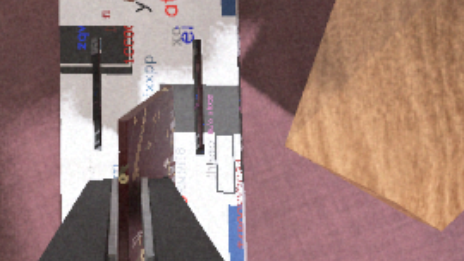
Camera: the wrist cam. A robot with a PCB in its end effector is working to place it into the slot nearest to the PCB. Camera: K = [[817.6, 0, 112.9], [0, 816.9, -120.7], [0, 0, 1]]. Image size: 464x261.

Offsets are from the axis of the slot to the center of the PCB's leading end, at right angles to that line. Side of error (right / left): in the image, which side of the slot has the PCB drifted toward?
Right
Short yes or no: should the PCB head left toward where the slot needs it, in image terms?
Yes
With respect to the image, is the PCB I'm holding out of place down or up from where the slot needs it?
down
